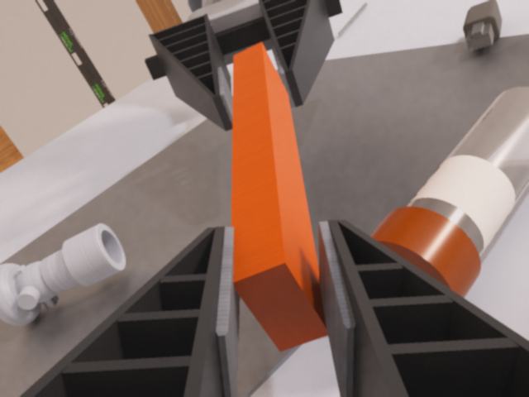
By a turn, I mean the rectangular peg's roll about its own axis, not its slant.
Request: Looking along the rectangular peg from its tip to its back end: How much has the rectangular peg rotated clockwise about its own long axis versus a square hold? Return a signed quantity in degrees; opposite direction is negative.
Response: 23
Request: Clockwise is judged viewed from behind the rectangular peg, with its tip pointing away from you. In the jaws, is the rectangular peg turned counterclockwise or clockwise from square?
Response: Counterclockwise
